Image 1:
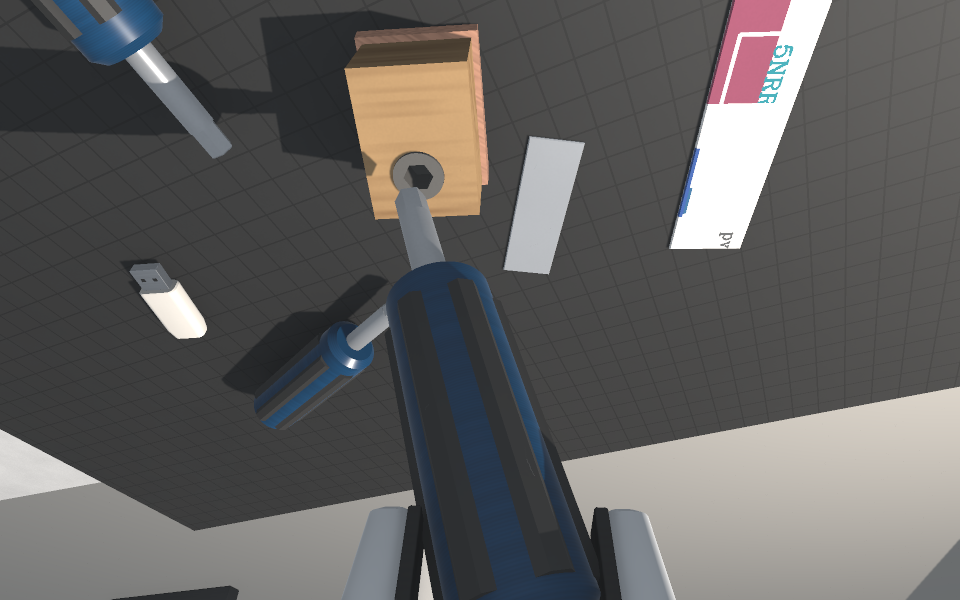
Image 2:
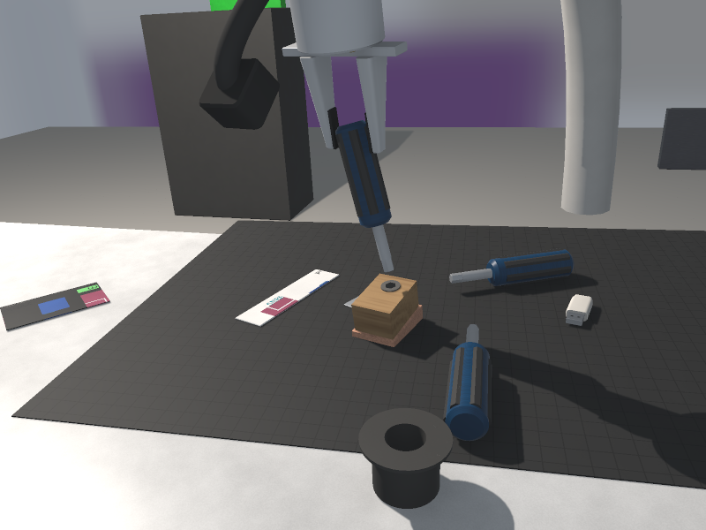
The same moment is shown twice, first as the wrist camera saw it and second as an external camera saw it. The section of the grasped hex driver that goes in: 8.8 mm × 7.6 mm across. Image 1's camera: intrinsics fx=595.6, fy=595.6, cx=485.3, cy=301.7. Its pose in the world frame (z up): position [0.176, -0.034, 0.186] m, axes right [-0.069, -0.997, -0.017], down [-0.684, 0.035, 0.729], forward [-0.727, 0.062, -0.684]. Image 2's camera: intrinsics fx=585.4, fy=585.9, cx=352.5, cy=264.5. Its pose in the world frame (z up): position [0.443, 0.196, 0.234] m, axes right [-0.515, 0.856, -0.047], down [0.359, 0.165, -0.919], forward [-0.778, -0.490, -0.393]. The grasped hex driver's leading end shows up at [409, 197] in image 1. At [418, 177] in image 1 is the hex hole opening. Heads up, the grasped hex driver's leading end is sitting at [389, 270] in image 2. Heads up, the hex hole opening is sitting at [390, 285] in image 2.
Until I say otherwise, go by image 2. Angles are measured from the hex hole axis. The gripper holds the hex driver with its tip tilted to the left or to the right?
The tip is tilted to the right.
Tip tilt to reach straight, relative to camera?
16.9° away from the camera.
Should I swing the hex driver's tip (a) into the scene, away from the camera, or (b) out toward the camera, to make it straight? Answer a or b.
a
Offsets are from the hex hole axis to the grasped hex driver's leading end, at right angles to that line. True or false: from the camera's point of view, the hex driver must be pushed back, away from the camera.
True
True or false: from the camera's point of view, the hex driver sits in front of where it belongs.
True
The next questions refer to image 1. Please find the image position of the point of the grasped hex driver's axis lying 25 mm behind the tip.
[425, 255]
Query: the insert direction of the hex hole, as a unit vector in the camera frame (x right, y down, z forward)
[0.03, -0.61, 0.79]
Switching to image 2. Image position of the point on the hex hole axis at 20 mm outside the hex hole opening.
[388, 263]
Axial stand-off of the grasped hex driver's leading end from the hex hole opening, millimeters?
14.3 mm
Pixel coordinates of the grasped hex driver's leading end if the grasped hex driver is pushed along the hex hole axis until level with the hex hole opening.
[390, 286]
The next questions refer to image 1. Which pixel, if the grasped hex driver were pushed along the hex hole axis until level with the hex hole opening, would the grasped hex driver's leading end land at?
[415, 175]
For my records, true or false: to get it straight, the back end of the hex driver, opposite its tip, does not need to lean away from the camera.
True
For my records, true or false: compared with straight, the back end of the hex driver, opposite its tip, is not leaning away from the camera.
False
